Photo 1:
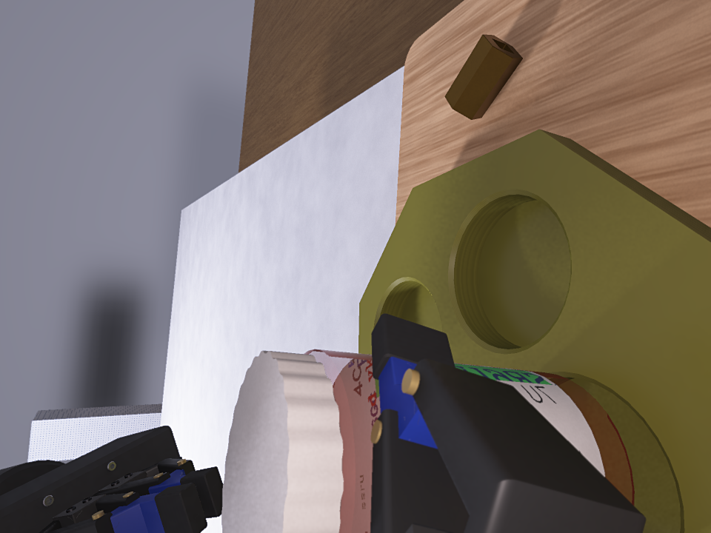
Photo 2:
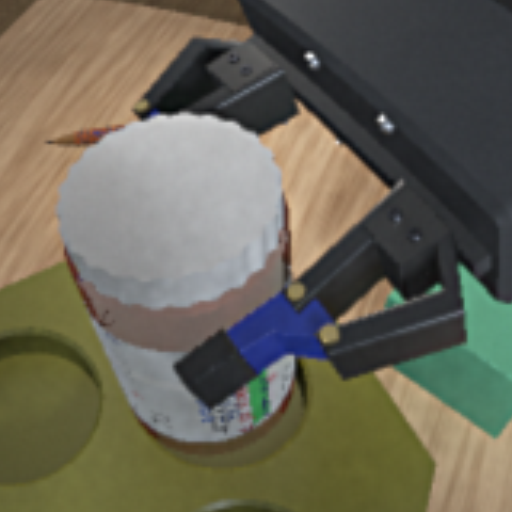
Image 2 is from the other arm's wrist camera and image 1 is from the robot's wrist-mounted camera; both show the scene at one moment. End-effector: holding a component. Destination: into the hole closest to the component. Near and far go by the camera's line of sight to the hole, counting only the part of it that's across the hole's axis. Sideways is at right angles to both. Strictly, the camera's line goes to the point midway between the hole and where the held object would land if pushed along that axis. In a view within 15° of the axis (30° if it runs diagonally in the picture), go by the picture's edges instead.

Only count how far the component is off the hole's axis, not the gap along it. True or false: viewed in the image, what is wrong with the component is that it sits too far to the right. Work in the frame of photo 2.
False

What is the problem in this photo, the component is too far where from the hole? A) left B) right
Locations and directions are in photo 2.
A

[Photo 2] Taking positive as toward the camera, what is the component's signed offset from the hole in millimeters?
+1.7 mm

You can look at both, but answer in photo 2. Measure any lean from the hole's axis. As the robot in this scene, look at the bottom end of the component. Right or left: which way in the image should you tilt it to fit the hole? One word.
left

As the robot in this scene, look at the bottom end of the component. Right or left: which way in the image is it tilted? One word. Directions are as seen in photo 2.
right
